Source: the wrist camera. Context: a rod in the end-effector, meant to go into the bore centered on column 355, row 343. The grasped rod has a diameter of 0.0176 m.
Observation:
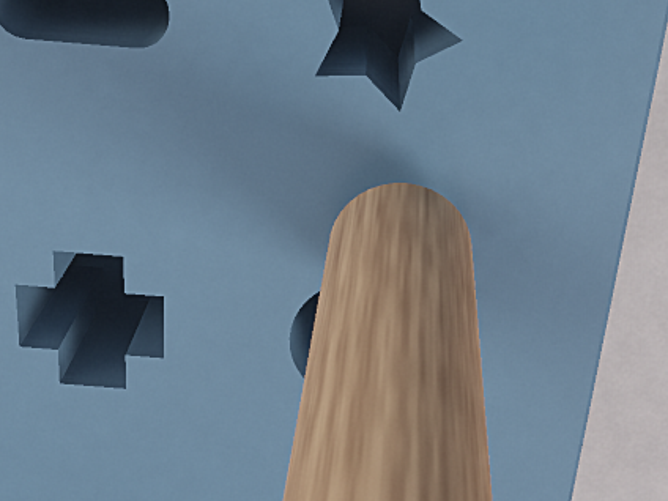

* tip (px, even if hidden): [400, 244]
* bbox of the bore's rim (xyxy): [289, 281, 422, 401]
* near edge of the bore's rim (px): [356, 281]
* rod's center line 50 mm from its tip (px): [389, 474]
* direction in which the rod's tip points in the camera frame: [0.06, -0.52, 0.86]
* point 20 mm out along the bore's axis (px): [351, 417]
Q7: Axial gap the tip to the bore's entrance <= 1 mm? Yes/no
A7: no
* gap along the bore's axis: 4 mm
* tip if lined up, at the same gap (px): [355, 356]
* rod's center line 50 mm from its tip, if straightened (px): [406, 455]
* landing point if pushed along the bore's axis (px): [400, 233]
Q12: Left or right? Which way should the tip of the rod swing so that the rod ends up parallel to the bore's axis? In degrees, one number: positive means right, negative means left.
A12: -2
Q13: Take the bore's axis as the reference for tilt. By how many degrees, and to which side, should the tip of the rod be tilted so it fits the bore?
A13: 2° to the left
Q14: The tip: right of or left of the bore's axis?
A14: right
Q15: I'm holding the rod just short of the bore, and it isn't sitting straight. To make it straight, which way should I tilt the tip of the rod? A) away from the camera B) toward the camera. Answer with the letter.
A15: A
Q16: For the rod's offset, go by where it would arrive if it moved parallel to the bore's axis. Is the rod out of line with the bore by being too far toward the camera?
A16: Yes
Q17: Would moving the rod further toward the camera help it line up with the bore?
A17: No
